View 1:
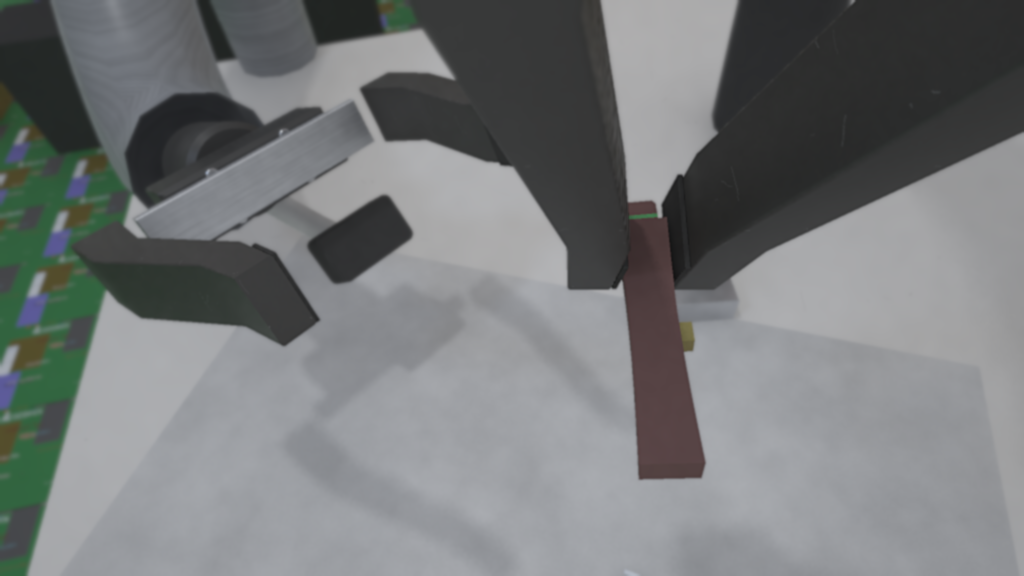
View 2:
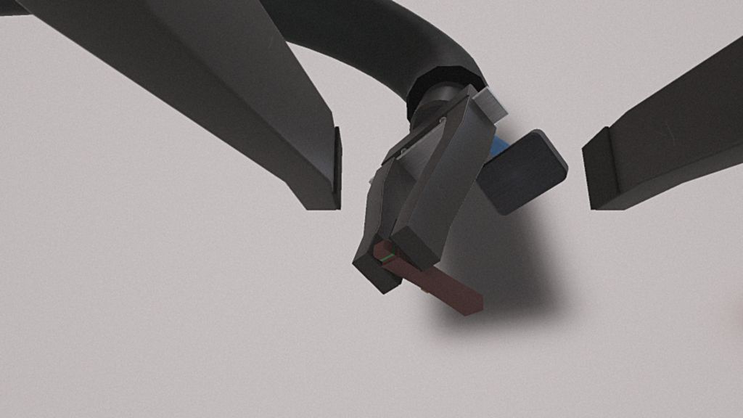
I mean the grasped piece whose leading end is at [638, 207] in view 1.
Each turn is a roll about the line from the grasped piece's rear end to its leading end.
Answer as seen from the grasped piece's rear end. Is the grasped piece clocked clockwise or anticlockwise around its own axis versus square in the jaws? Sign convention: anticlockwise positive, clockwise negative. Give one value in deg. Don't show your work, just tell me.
9
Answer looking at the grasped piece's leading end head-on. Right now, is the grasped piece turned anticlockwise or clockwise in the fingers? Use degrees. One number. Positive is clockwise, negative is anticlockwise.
9
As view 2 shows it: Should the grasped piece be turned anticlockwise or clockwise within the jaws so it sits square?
anticlockwise
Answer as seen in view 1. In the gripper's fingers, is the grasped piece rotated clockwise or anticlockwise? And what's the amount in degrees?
9 degrees anticlockwise
